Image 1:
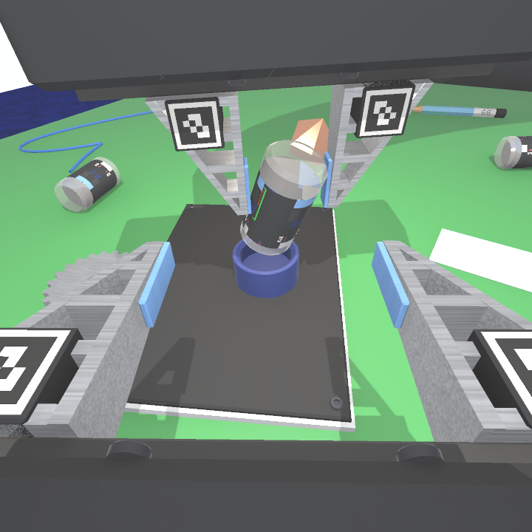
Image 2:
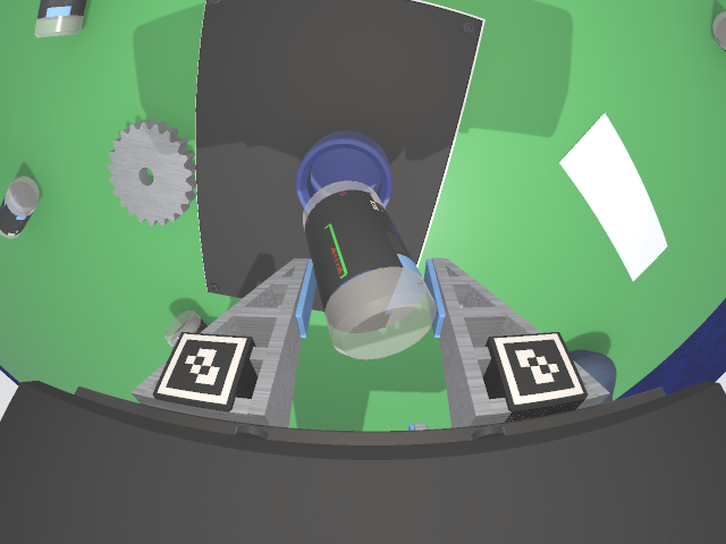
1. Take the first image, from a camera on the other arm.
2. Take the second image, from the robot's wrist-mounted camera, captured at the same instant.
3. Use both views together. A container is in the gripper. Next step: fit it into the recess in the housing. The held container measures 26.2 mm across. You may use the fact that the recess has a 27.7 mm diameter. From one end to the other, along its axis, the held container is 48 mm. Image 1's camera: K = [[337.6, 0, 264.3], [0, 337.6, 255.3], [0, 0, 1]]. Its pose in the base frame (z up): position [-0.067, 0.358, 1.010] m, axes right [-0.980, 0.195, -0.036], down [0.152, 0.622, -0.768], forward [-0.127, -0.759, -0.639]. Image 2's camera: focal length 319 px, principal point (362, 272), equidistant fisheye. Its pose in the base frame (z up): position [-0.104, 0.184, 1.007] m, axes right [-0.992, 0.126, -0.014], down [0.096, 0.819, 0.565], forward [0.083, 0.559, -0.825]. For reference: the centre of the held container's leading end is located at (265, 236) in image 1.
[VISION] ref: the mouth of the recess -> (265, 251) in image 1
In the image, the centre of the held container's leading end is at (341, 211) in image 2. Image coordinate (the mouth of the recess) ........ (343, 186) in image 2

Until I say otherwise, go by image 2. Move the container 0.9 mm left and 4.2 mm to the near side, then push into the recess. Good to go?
Not yet. Swing the container's rear end 19 degrees left and 10 degrees to the near side, pivoting on its leading end. Then make that move, and push it straight in.
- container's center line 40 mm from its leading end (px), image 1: (291, 174)
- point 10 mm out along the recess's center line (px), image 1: (264, 236)
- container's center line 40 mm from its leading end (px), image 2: (378, 308)
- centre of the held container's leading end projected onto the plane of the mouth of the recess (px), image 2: (343, 197)
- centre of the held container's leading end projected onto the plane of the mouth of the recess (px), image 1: (266, 256)
